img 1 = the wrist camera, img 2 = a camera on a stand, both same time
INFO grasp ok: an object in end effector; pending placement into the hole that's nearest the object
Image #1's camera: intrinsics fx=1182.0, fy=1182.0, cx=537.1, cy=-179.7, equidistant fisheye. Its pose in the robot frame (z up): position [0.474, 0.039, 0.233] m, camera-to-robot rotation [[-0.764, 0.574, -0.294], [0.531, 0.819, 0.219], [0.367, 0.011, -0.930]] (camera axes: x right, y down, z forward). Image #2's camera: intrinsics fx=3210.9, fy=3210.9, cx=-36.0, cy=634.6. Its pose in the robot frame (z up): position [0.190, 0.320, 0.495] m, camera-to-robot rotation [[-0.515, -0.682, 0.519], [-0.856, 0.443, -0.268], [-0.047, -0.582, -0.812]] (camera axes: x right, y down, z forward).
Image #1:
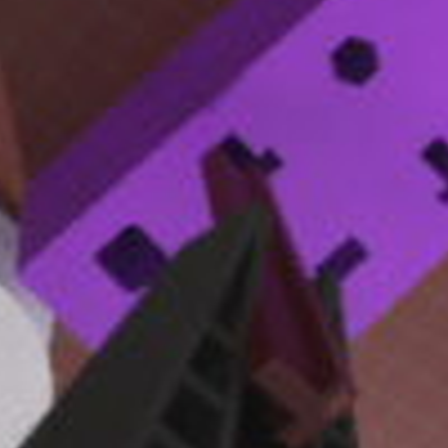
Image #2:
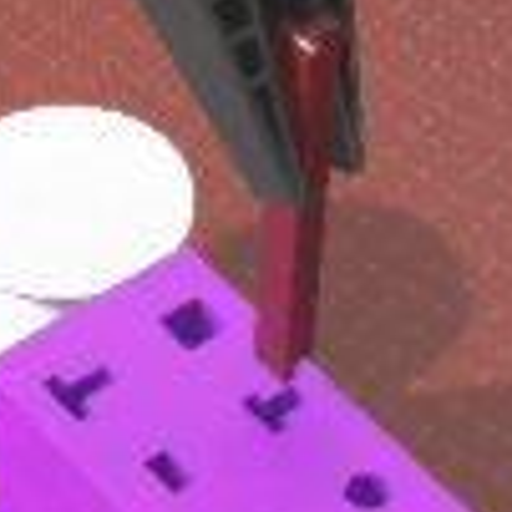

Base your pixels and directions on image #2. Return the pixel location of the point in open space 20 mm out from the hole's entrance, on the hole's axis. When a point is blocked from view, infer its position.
(282, 332)
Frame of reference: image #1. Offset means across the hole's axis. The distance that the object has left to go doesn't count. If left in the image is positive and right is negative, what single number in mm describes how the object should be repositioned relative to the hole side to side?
-3 mm
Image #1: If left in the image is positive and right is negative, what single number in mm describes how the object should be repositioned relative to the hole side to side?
-3 mm
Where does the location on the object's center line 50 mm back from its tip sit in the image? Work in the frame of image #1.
(260, 287)
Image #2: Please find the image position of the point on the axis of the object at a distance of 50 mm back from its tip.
(303, 158)
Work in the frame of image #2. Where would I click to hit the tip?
(287, 362)
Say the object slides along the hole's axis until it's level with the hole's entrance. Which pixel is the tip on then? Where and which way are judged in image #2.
(285, 390)
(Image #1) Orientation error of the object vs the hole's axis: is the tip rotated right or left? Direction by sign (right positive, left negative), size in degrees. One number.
2
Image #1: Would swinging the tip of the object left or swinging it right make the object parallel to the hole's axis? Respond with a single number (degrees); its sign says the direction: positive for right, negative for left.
-2
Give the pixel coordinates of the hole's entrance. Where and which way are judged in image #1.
(242, 161)
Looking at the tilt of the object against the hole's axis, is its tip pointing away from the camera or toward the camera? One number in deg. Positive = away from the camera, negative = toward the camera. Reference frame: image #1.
2
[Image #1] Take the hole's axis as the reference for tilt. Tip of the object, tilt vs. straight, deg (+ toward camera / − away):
-2°
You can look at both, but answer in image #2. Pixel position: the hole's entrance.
(278, 405)
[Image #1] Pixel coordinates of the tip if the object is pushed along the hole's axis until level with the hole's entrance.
(220, 156)
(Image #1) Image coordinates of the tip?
(225, 169)
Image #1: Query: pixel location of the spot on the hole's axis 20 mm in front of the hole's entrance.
(260, 200)
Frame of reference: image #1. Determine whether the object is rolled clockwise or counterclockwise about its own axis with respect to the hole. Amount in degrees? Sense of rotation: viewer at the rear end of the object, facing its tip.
0°
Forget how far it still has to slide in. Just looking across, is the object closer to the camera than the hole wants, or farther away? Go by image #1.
closer
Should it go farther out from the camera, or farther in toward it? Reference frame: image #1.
Farther out from the camera, 2 mm.
